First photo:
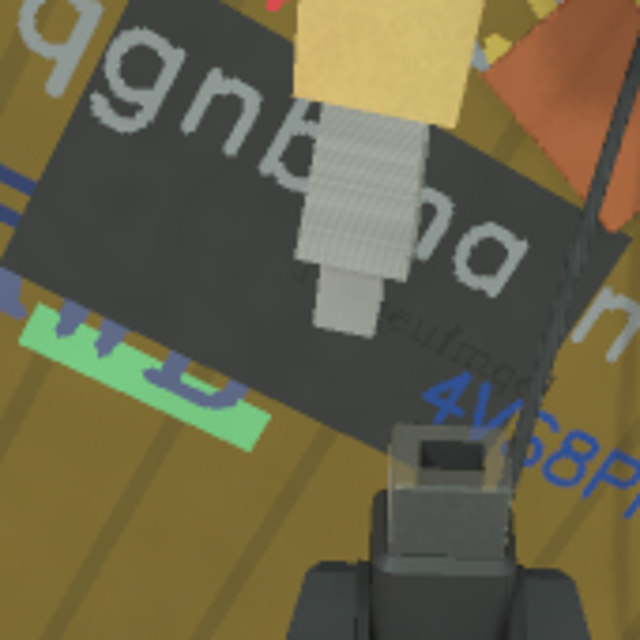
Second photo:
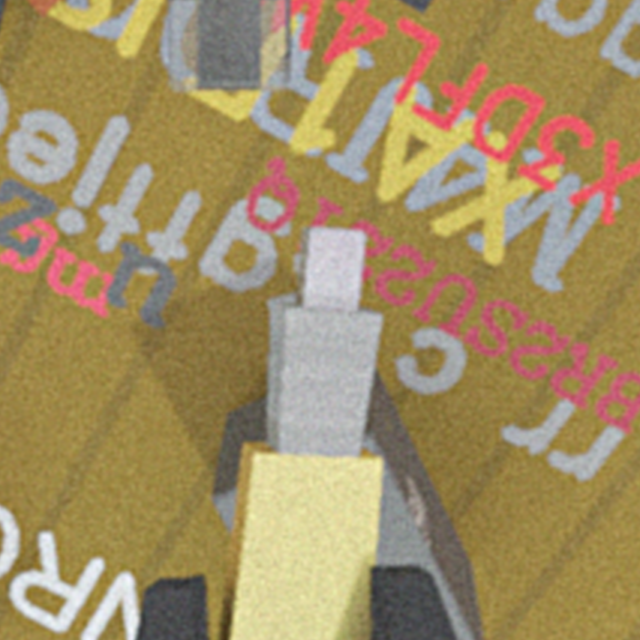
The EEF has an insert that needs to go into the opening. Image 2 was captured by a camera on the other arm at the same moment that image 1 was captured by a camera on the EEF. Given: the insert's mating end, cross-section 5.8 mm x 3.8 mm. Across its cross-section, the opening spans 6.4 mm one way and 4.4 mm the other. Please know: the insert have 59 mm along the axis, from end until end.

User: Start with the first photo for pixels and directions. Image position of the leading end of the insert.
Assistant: (346, 320)
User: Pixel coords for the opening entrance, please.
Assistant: (452, 455)
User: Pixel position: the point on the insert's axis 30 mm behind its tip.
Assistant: (389, 28)
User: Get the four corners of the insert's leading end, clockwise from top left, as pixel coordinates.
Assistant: (319, 303), (379, 315), (372, 338), (312, 326)
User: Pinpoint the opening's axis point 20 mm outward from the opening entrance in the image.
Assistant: (470, 290)
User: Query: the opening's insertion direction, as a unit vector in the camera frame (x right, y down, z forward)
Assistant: [-0.05, 0.68, 0.73]
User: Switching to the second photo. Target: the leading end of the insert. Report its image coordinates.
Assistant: (333, 229)
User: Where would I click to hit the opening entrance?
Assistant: (228, 87)
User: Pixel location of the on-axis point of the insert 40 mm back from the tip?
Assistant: (297, 591)
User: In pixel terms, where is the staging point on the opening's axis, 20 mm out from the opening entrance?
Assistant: (227, 285)
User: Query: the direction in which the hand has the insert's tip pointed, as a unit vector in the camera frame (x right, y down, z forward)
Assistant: [0.08, -0.98, -0.20]
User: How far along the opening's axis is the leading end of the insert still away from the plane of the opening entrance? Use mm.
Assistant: 14.3 mm
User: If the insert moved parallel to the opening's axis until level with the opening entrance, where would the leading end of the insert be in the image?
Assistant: (336, 89)
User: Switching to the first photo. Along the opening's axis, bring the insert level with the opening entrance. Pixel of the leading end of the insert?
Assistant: (340, 436)
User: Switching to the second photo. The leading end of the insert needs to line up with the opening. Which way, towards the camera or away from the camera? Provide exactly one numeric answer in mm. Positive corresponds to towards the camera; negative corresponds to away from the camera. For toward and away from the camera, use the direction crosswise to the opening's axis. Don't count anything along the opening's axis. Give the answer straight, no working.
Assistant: 3.1
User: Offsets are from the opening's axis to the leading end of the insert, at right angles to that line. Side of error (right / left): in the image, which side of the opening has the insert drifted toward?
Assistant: Right
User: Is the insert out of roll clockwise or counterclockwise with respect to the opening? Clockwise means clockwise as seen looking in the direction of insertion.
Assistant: clockwise
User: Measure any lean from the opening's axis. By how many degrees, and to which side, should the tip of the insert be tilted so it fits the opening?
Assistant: 5° to the left
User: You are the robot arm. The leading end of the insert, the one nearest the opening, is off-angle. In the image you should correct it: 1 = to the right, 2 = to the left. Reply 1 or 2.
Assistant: 2
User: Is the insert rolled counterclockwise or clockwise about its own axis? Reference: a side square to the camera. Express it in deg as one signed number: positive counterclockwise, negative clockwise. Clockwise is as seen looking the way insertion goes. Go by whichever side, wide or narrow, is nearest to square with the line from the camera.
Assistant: -15
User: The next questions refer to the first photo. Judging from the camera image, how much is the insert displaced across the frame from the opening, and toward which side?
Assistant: 11.4 mm toward the left
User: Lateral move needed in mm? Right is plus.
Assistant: 11.4 mm
